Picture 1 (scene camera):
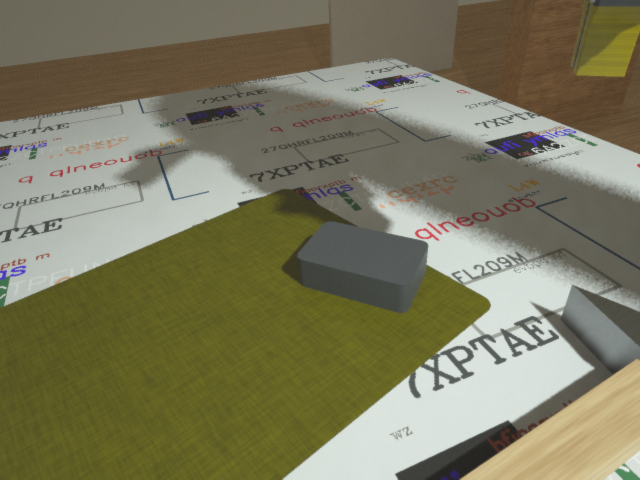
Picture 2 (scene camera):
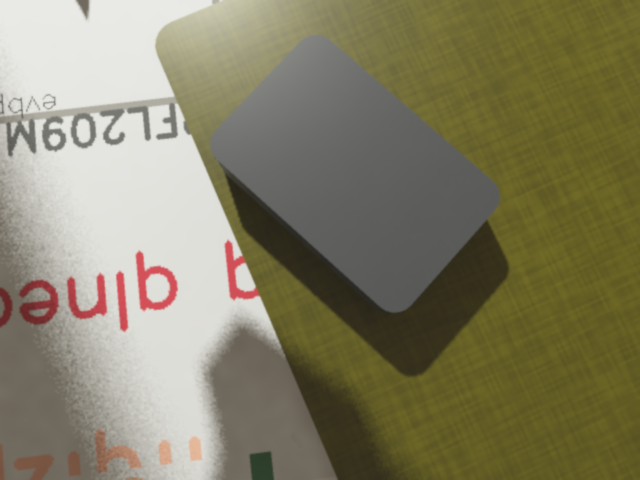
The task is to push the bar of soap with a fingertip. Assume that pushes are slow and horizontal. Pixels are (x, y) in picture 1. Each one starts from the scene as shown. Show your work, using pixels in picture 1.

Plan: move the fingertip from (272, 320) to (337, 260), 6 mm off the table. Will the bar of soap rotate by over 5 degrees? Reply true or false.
Center of mass: (362, 263)
Looking along the push, its line passes 22 mm left of the center of mass.
Pushing on the left turns it clockwise.
Answer: true

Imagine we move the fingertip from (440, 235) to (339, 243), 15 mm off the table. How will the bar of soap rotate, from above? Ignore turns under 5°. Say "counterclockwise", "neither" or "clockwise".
Center of mass: (362, 263)
Looking along the push, its line passes 24 mm right of the center of mass.
Pushing on the right turns it counterclockwise.
Answer: counterclockwise
